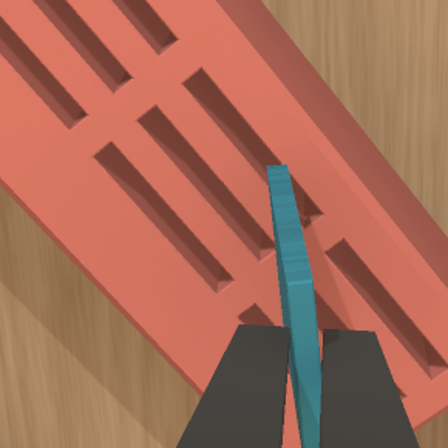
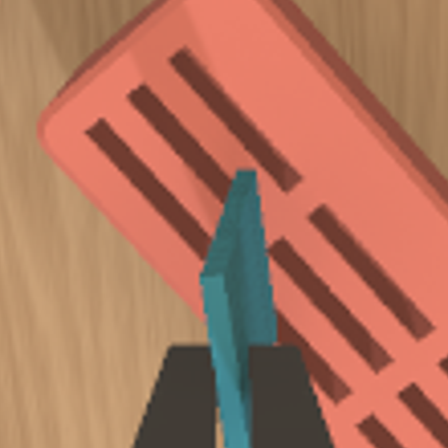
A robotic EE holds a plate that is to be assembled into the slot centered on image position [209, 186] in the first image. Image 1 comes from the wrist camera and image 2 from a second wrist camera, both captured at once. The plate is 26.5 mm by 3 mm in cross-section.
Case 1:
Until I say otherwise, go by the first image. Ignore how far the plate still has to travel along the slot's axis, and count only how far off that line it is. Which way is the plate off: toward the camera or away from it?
Away from the camera, 8.2 mm.
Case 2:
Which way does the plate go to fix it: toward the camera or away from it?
Toward the camera, 8.2 mm.
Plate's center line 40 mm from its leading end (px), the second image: (230, 367)
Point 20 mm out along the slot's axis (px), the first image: (198, 236)
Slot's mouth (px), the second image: (330, 306)
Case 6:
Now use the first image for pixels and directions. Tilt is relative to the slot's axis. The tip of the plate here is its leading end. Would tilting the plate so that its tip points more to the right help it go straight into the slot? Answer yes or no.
yes
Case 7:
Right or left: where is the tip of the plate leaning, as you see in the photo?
left
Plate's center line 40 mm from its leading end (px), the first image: (307, 374)
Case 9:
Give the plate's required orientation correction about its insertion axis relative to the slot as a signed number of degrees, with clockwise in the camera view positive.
-33°
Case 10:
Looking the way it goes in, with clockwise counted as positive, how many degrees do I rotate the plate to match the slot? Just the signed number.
-33
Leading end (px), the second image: (257, 251)
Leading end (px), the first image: (285, 252)
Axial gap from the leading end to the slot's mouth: 0.8 mm
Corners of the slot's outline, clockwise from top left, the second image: (265, 250), (282, 236), (393, 360), (376, 373)
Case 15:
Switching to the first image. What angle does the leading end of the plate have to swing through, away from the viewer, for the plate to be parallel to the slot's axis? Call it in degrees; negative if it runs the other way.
-1
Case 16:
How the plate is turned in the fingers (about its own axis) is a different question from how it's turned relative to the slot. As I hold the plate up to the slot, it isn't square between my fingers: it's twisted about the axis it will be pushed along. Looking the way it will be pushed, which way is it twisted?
Counterclockwise
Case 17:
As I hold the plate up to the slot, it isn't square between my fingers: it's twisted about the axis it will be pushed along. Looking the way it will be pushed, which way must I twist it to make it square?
Clockwise
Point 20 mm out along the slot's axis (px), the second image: (337, 361)
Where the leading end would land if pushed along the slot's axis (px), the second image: (257, 249)
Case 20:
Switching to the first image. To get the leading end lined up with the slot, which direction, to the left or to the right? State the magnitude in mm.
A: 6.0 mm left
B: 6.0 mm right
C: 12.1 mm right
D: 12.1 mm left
D
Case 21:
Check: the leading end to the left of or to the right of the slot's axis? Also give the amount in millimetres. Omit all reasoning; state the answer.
Right, 12.1 mm
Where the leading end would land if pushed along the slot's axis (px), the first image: (285, 250)
